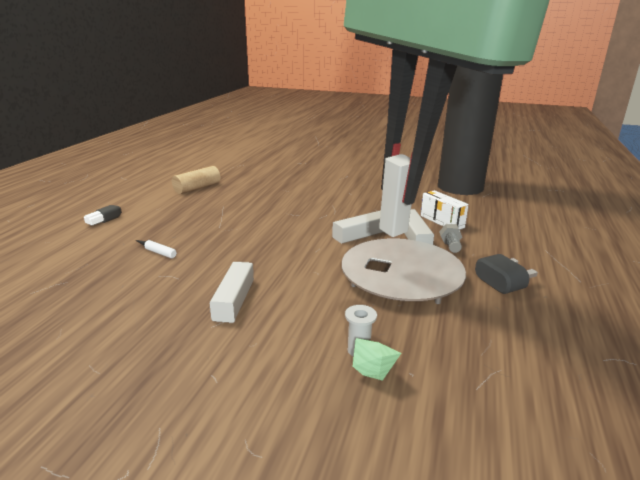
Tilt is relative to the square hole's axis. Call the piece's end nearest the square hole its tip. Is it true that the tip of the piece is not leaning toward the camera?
Yes
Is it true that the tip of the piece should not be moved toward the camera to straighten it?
No
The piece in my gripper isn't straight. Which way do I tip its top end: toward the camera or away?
Away from the camera.
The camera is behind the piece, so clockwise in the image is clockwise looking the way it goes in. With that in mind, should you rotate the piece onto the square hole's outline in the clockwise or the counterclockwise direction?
Rotate it in the counterclockwise direction.
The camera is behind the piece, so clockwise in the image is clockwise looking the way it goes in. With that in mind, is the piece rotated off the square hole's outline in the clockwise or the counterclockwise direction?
It's rotated off in the clockwise direction.
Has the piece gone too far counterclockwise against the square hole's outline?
No
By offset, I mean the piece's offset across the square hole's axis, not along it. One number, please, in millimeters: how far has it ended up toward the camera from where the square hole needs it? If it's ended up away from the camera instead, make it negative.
+5.6 mm
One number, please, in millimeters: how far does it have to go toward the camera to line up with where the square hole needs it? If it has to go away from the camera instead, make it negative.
-5.6 mm
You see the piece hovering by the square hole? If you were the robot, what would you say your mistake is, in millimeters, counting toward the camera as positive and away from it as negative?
+5.6 mm
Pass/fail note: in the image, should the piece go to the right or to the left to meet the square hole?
To the left
